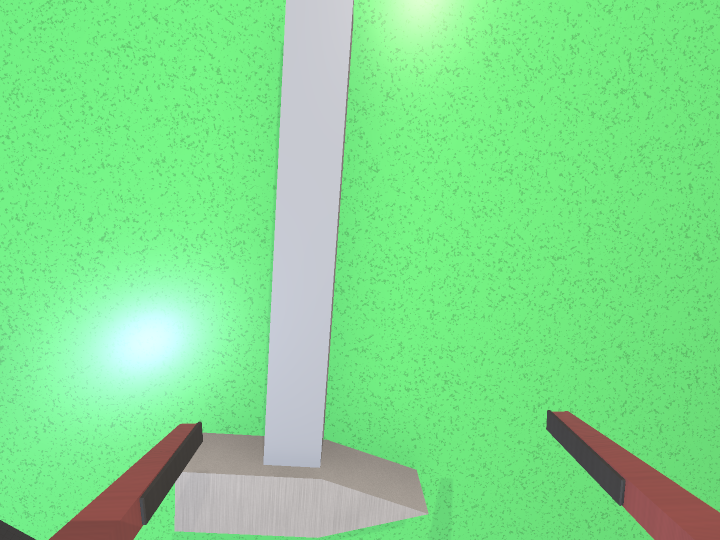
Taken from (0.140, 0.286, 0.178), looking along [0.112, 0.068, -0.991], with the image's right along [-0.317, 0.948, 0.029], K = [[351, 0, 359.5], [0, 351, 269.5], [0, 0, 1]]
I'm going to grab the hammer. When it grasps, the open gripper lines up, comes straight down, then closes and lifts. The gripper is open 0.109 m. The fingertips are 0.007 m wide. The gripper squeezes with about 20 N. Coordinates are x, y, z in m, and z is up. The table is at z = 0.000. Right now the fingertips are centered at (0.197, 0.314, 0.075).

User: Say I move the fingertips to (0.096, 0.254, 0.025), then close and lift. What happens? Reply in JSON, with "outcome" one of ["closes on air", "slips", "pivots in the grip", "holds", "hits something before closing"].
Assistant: {"outcome": "closes on air"}

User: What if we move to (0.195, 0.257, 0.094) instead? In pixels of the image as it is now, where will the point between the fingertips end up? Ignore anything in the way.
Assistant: (171, 397)

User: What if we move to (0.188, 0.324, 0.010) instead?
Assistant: (392, 341)

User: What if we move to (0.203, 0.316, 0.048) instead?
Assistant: (372, 401)

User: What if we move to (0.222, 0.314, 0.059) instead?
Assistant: (352, 461)

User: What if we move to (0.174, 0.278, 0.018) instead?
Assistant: (310, 288)

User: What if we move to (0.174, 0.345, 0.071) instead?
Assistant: (492, 382)

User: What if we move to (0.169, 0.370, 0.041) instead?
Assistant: (522, 356)

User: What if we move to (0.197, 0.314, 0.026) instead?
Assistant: (368, 364)
